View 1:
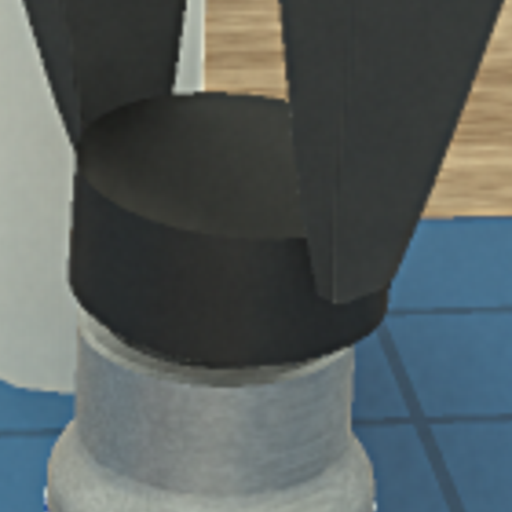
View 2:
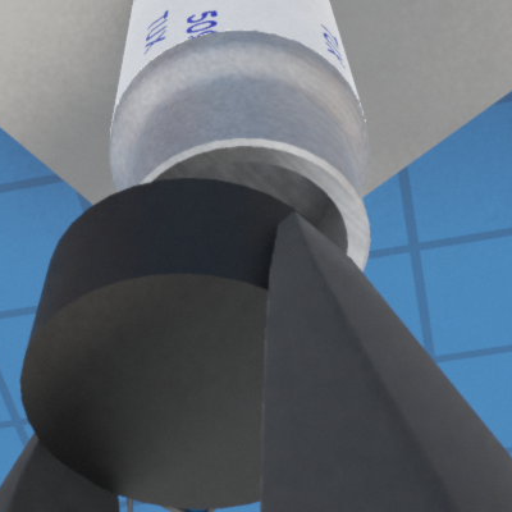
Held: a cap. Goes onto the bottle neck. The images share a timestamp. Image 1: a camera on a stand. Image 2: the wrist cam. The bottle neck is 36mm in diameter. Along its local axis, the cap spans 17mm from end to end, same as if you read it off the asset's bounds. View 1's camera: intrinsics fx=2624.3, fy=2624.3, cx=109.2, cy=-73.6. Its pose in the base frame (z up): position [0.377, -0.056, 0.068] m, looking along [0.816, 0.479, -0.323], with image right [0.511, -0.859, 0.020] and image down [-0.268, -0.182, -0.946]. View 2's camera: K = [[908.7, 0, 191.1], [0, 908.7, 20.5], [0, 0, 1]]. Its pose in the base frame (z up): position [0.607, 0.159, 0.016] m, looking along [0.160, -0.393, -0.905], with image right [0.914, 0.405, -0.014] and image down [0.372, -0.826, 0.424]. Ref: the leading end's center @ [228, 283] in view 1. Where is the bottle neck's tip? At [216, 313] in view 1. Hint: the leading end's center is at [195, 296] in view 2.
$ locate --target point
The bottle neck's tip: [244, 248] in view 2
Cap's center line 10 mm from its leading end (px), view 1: [234, 212]
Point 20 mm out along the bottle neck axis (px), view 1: [221, 171]
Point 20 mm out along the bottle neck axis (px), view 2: [250, 354]
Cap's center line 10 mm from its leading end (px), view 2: [191, 354]
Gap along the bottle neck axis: 8 mm
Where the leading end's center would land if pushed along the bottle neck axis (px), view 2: [195, 257]
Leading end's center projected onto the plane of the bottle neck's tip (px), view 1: [225, 339]

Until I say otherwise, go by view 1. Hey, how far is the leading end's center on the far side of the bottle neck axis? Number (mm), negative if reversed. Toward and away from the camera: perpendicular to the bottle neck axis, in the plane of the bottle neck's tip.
-7

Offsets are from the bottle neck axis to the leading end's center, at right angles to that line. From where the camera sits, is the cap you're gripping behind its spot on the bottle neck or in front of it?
In front

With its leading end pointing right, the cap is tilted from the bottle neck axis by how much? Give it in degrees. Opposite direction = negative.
-3

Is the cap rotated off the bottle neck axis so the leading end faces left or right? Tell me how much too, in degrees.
Left, 3°

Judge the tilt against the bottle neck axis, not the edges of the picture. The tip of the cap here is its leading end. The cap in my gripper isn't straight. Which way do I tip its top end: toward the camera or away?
Away from the camera.
